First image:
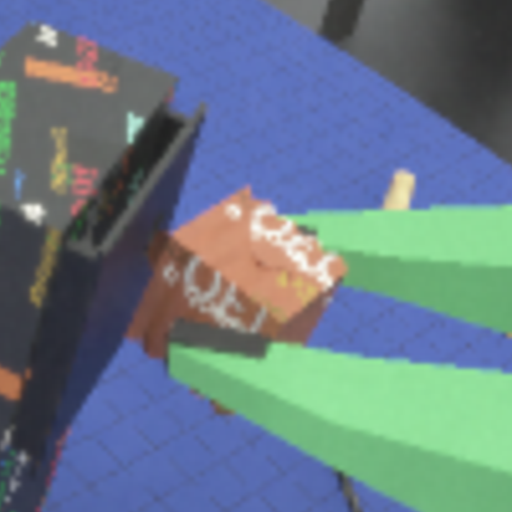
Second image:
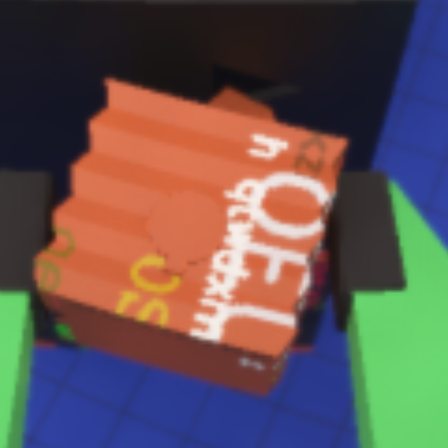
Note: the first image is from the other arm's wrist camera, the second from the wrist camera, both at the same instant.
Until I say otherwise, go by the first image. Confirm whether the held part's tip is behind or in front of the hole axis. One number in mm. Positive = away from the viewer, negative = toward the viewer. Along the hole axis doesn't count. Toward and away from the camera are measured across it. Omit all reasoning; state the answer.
+0.8

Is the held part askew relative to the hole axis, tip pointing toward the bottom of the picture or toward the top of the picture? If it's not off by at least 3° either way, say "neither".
Up

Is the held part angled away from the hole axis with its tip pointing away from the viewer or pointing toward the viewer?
Away

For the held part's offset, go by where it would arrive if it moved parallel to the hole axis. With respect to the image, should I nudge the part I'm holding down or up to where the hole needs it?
up

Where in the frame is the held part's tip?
(157, 238)

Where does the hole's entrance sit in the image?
(155, 230)

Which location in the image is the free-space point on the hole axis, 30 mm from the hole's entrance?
(292, 292)

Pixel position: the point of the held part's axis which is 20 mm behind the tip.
(234, 298)

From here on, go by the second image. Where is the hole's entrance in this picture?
(242, 90)

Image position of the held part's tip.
(241, 102)

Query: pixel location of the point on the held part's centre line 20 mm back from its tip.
(195, 242)

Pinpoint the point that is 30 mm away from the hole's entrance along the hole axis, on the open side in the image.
(245, 309)

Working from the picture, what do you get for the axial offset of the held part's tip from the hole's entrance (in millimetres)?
1.0

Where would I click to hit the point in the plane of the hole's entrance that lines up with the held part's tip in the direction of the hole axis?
(241, 96)

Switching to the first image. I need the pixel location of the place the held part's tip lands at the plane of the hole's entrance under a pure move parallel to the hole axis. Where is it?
(152, 236)
